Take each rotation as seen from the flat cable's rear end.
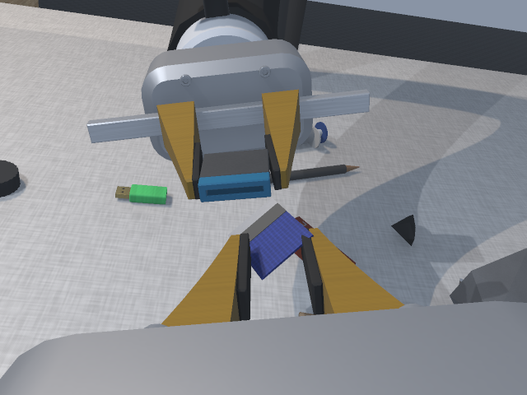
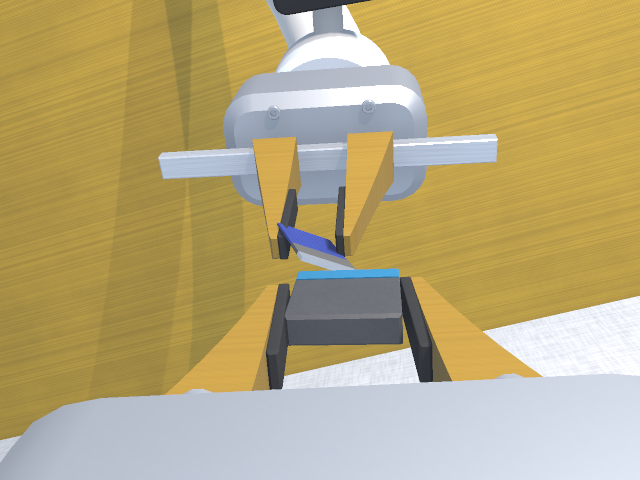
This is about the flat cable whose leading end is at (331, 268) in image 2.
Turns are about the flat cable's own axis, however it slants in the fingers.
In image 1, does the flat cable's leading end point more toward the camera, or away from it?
away

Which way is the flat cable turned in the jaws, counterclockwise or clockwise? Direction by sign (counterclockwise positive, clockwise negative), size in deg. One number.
29
